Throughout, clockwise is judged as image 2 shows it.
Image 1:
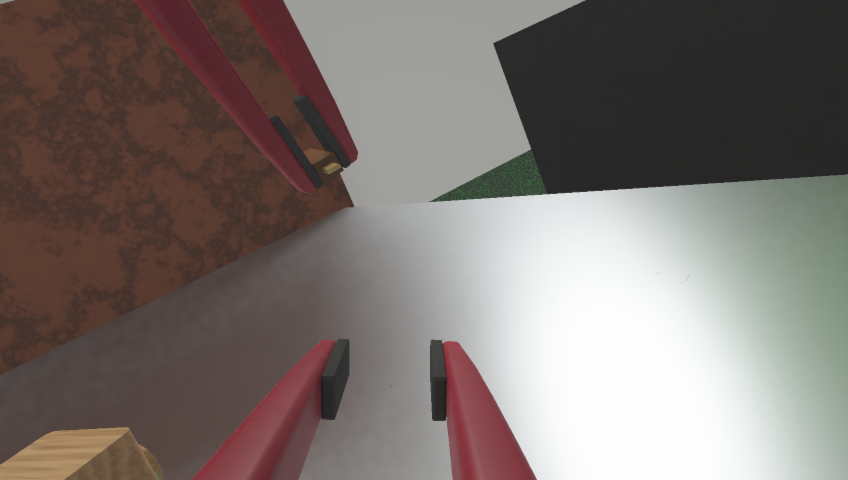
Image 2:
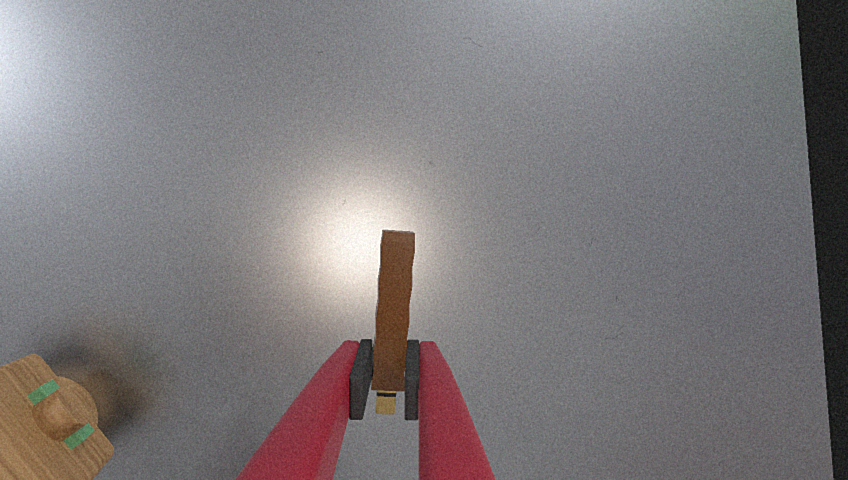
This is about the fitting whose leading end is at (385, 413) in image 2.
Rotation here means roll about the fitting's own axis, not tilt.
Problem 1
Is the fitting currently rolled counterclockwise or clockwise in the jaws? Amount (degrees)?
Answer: counterclockwise, 6 degrees
